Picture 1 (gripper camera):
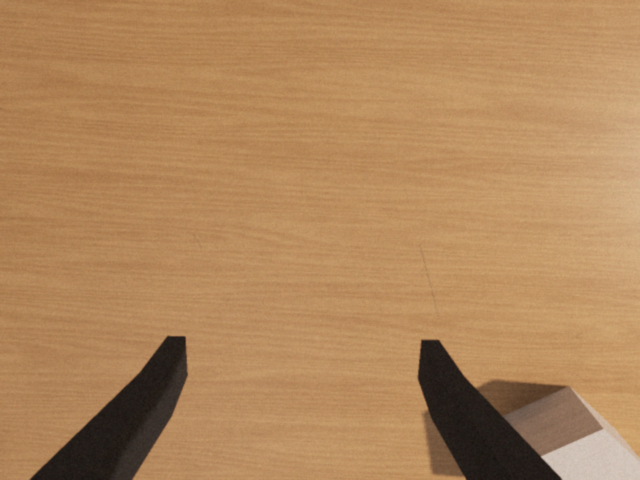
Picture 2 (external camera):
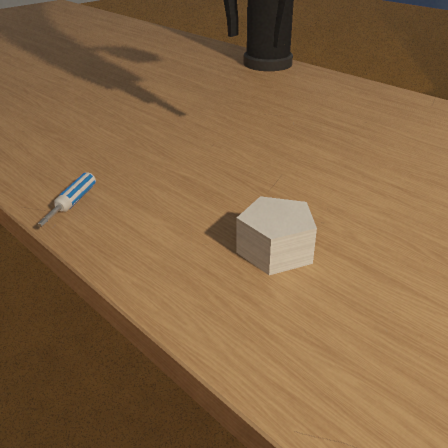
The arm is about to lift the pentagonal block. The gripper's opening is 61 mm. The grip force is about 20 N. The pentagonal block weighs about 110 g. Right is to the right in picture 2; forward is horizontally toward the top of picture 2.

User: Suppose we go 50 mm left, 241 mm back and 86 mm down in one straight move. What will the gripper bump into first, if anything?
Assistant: Nothing
